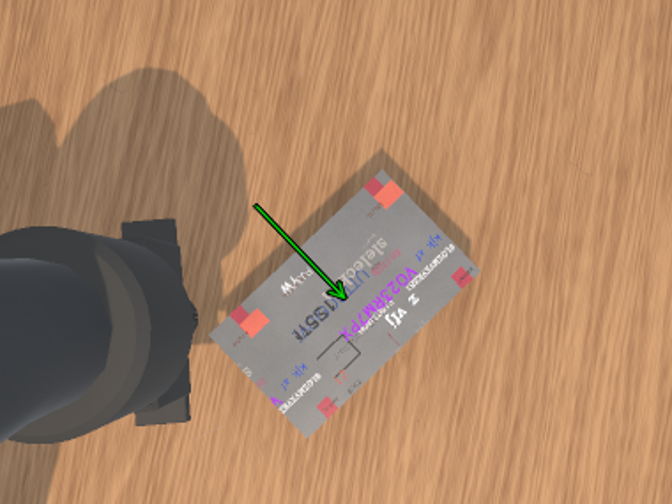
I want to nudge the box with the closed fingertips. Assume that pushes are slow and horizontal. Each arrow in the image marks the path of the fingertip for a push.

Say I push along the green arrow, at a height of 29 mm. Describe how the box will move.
It slides along with almost no turn.
